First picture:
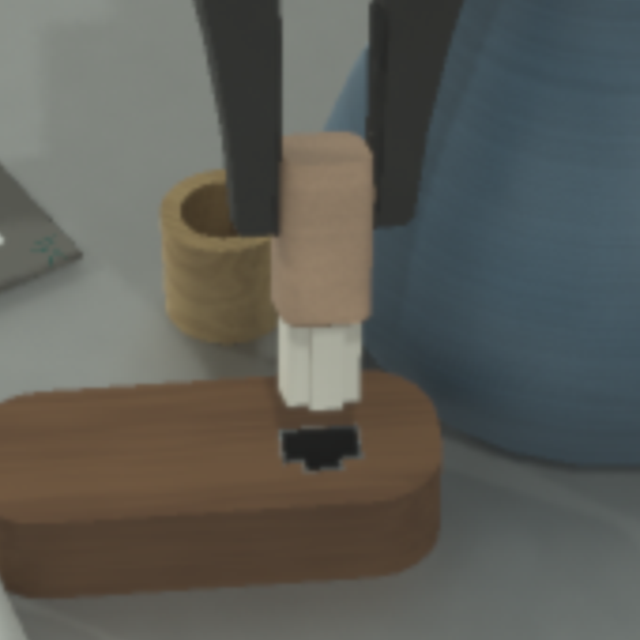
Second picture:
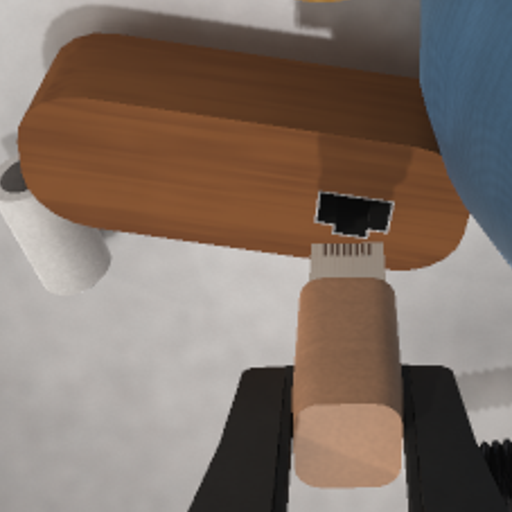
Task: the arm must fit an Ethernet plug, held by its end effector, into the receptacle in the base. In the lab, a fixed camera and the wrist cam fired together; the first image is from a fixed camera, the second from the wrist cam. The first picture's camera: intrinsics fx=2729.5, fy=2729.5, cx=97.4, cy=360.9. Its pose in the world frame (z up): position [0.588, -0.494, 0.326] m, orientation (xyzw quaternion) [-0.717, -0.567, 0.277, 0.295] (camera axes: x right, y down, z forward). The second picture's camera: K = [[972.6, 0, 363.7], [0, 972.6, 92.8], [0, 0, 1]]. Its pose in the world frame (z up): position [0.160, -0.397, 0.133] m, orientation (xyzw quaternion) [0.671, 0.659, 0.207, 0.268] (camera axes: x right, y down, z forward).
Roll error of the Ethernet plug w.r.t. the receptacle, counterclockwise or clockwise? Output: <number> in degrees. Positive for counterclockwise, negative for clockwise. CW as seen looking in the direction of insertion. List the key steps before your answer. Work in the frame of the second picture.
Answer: Across its tip, its midline runs from [311, 259] to [382, 259]
Matched to the receptacle, that would run from [312, 255] to [382, 263]
So it's rolled about 8° counterclockwise
=> 8

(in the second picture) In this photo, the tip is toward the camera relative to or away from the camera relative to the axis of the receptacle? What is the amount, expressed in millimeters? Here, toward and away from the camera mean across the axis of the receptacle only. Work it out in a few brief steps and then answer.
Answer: The second picture: tip at [347, 259], receptacle at [353, 212]
The first picture: tip at [318, 395], receptacle at [320, 444]
Let g be the gap along the axis, d the offset away from the second picture's camera, and s the offset to the right in the second picture
s ≈ -0.2 mm
In the second picture it looks 7.7 mm out along the axis: 0.73 g + 0.69 d = 7.7
In the first picture it looks 7.7 mm out along the axis: 0.72 g - 0.69 d + 0.09 s = 7.7
Solving: g = 10.6 mm, d = -0.1 mm
=> toward, 0.1 mm

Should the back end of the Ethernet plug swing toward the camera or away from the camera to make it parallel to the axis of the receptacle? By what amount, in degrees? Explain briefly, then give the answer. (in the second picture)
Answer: If it were straight, the Ethernet plug would be seen about 49° from end-on
It's seen about 33° from end-on
Its back end leans 49 - 33 = 16° toward the camera, so its tip points away from the camera
=> away, 16°

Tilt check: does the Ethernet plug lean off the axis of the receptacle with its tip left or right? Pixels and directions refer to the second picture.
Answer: left
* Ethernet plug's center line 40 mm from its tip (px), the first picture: [323, 160]
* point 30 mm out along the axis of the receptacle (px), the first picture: [318, 304]
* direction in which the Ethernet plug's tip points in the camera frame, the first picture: [0.02, 0.90, 0.43]
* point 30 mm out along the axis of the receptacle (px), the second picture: [337, 359]
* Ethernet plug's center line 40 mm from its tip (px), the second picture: [347, 435]
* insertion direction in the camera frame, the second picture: [0.08, -0.63, 0.77]
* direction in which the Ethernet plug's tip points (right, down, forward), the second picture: [-0.02, -0.39, 0.92]
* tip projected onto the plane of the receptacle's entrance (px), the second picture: [352, 211]
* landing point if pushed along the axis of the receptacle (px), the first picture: [319, 444]
